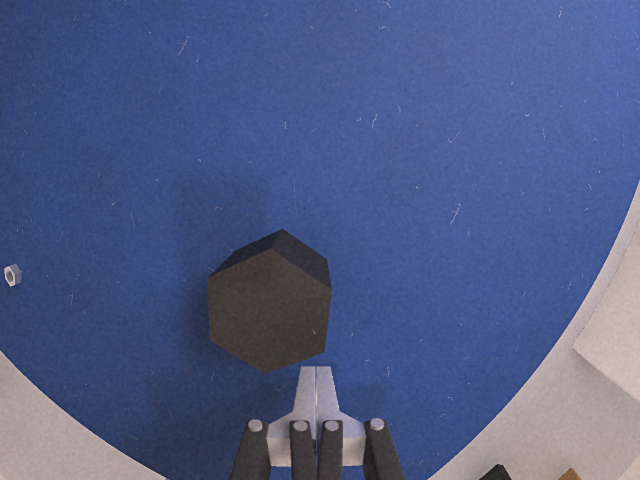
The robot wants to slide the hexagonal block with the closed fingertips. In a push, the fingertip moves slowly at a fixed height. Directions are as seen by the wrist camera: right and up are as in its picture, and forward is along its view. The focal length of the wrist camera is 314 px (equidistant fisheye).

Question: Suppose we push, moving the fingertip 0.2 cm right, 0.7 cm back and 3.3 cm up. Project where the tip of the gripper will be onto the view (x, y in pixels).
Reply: (318, 314)

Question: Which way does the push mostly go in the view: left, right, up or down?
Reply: up

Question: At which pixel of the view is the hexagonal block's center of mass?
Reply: (273, 296)

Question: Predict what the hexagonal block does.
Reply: It slides, and turns counterclockwise by about 20° (seen from above).
